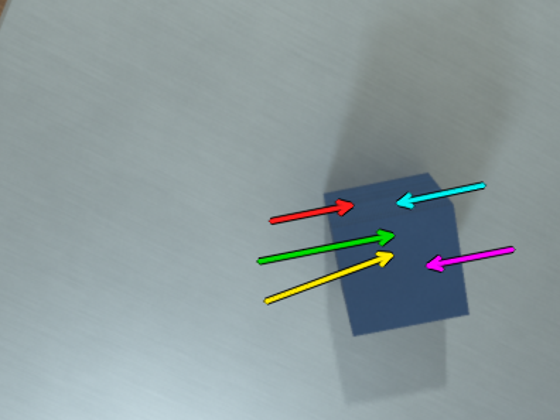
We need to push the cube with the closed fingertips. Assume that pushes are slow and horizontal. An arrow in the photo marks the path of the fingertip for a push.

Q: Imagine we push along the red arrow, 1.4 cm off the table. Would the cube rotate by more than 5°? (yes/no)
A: yes
